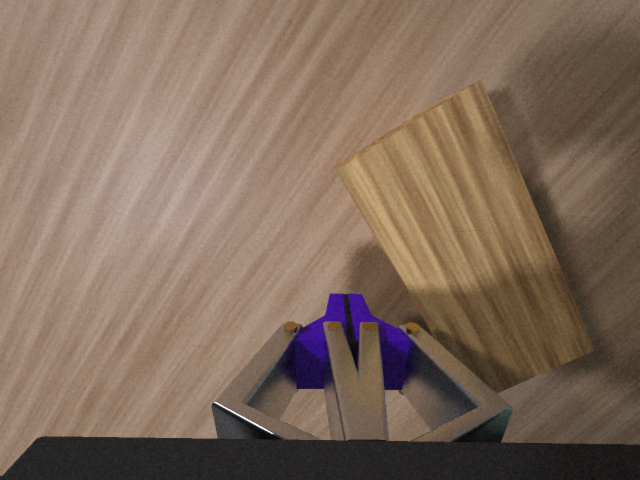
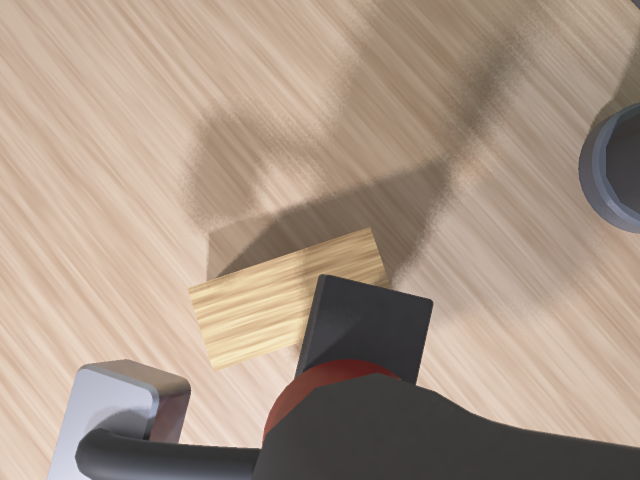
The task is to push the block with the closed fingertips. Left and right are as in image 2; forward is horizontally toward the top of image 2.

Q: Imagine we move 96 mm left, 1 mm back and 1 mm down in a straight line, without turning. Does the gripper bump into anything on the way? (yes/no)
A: yes
